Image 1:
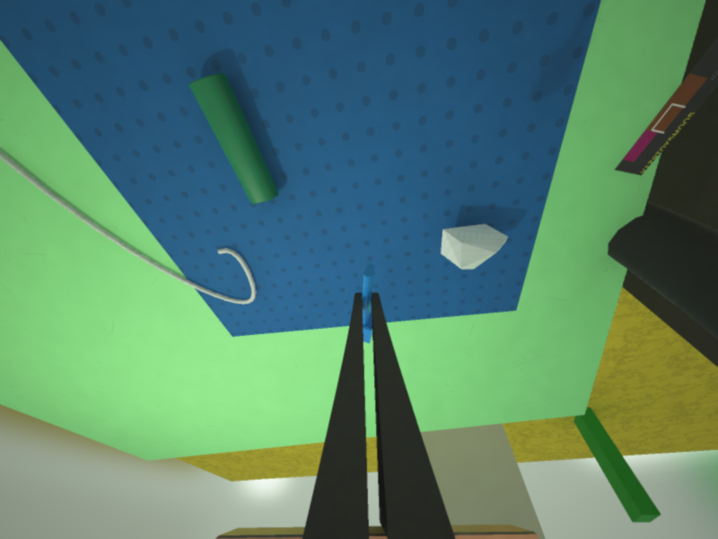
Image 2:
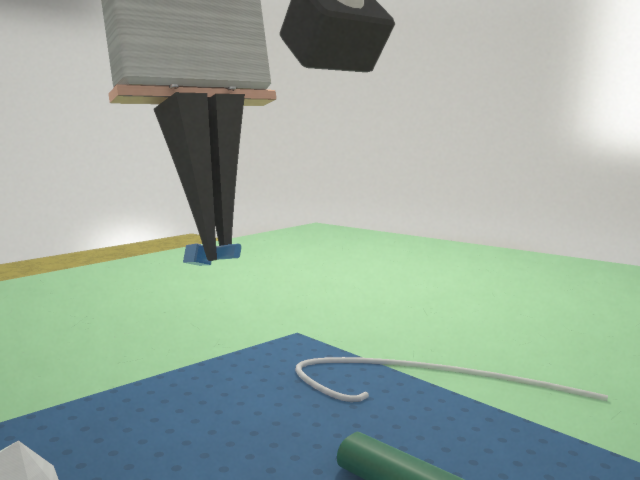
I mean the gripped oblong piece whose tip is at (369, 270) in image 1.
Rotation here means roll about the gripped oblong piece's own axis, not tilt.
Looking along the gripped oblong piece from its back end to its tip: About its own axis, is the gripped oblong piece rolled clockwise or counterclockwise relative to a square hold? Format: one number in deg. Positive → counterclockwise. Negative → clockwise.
19
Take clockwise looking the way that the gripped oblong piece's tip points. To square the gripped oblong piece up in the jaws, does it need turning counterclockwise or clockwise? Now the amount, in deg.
19° clockwise
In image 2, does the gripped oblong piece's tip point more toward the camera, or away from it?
toward
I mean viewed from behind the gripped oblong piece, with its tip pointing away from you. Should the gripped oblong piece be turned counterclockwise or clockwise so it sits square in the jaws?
clockwise
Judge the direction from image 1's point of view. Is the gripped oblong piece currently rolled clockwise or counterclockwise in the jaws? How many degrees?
19° clockwise
